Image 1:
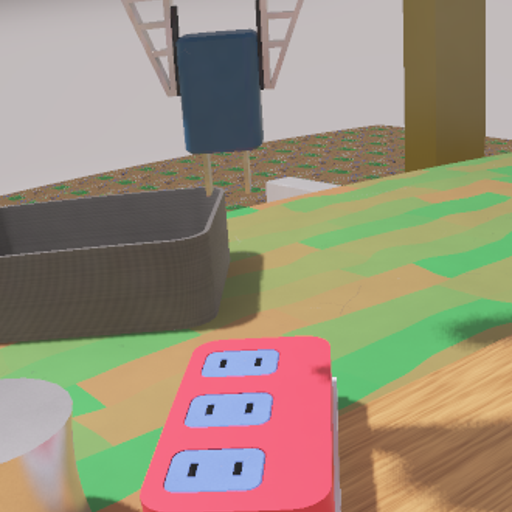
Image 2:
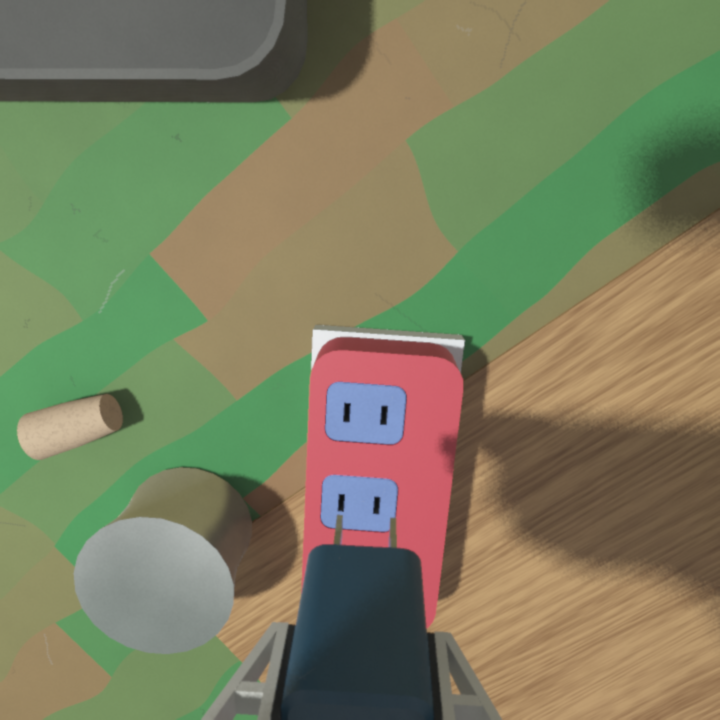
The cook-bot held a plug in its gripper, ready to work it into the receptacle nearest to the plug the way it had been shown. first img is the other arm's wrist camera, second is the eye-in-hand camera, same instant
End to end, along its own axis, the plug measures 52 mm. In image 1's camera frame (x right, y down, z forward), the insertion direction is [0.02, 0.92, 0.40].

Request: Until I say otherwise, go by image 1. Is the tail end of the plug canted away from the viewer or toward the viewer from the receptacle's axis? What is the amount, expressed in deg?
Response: 6 degrees toward

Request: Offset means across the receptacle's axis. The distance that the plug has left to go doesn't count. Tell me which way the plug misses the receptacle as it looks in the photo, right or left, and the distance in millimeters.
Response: Right, 1.4 millimeters

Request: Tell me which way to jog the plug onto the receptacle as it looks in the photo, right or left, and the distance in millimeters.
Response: Left, 1.4 millimeters

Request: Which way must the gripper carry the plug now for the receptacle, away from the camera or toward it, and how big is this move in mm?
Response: Away from the camera, 4.0 mm.
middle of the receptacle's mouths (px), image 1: (240, 362)
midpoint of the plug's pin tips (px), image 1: (229, 192)
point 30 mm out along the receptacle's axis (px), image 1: (232, 282)
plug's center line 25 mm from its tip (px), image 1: (222, 117)
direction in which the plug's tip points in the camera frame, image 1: [0.01, 0.87, 0.49]
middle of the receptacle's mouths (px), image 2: (365, 414)
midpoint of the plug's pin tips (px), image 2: (366, 525)
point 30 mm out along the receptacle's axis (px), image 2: (362, 452)
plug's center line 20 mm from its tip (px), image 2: (363, 587)
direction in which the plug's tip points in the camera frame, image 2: [0.04, -0.39, 0.92]
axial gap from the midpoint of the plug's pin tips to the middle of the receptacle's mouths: 62.3 mm
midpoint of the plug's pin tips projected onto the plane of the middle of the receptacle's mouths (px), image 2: (370, 424)
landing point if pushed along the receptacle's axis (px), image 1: (245, 366)
